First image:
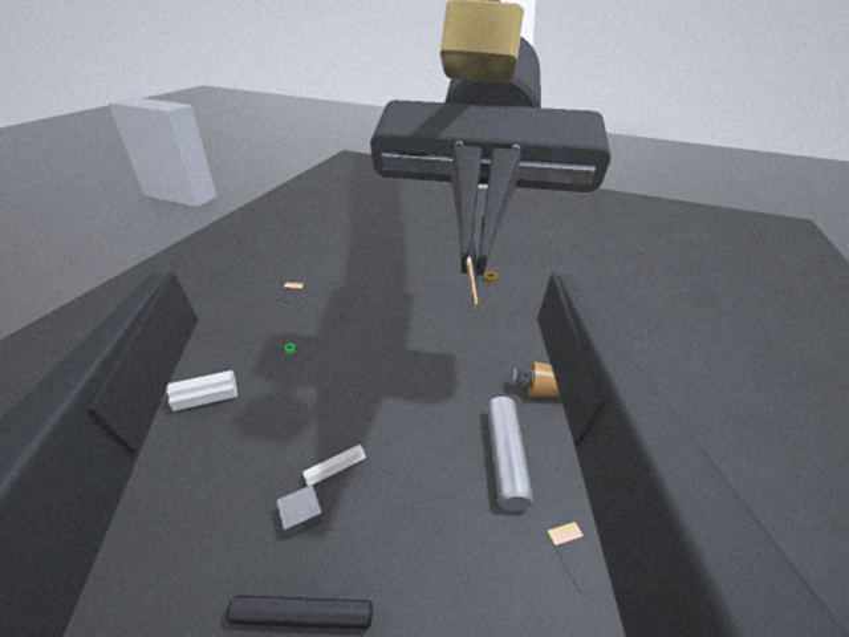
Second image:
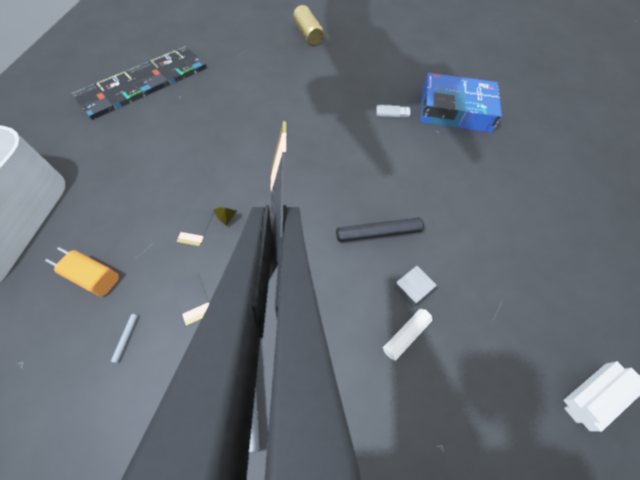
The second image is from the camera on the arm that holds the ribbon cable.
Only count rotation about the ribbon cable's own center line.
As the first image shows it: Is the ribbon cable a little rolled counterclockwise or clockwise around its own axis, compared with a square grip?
Counterclockwise
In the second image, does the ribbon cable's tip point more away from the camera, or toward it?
Away
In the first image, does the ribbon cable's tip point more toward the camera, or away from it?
Toward
